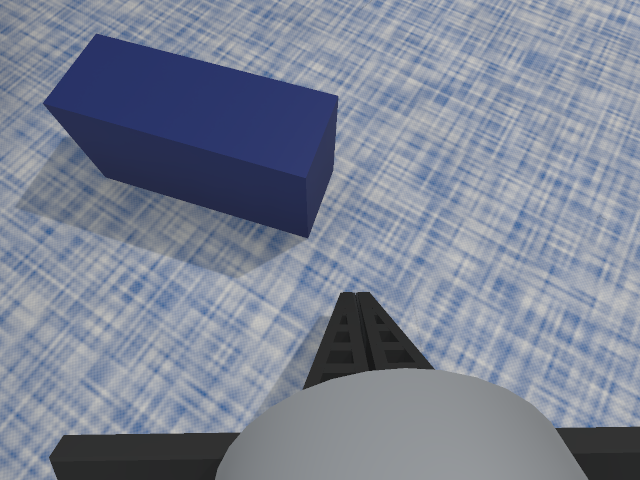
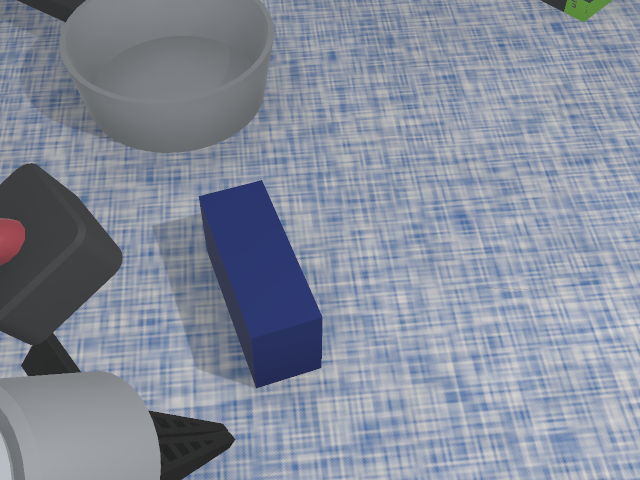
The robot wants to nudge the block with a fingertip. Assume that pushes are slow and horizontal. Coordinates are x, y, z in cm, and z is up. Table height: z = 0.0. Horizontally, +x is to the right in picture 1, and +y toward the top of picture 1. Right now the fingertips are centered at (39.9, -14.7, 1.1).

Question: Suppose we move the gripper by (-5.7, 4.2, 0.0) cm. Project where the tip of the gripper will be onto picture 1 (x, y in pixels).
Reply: (206, 195)

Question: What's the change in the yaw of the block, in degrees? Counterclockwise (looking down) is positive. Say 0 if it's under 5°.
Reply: 0

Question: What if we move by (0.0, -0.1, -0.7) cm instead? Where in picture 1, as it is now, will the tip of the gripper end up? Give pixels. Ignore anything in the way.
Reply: (353, 307)
